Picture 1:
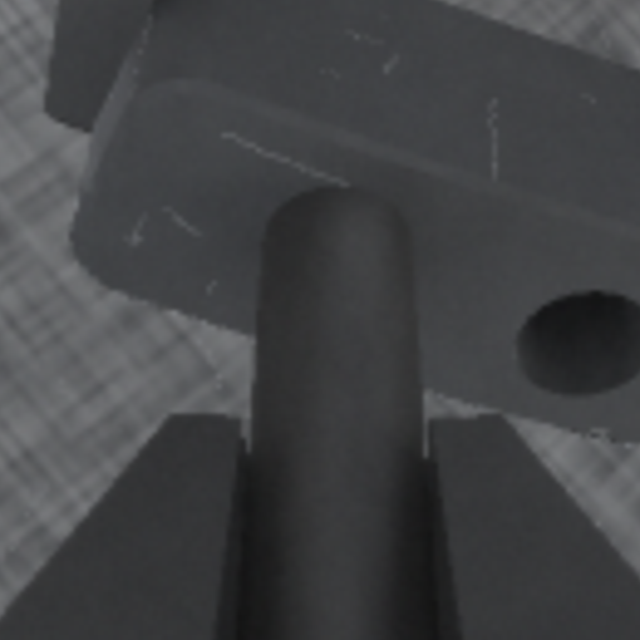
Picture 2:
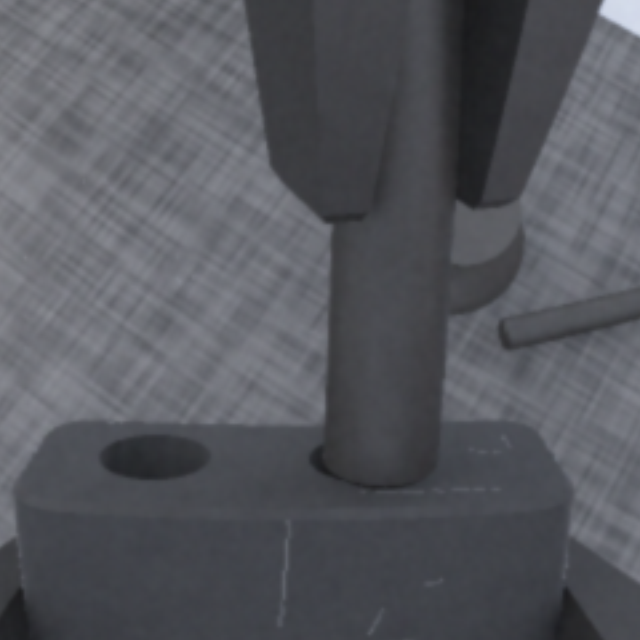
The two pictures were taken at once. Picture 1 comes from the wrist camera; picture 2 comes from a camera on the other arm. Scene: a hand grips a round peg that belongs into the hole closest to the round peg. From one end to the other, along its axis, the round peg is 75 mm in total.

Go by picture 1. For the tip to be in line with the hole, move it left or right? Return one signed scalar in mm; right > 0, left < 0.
0.0

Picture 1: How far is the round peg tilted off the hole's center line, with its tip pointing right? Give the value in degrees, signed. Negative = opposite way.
0

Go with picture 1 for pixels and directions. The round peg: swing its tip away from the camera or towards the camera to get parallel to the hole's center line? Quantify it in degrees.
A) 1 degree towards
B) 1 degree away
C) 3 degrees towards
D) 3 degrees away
C

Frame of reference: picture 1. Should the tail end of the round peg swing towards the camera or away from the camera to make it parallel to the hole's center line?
Away

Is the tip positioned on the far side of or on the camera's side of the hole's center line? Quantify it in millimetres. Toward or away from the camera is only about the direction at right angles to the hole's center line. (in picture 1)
Camera's side, 4.1 mm
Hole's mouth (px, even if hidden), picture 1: (337, 269)
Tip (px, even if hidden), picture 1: (337, 241)
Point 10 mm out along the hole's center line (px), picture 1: (337, 332)
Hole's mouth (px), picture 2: (365, 458)
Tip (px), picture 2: (380, 466)
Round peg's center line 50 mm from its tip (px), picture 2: (398, 83)
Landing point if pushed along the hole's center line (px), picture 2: (380, 469)
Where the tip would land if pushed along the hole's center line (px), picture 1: (337, 238)

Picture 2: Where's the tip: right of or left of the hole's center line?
Right

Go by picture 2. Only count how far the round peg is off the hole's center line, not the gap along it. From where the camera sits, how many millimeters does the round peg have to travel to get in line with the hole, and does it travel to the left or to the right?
2.0 mm, to the left
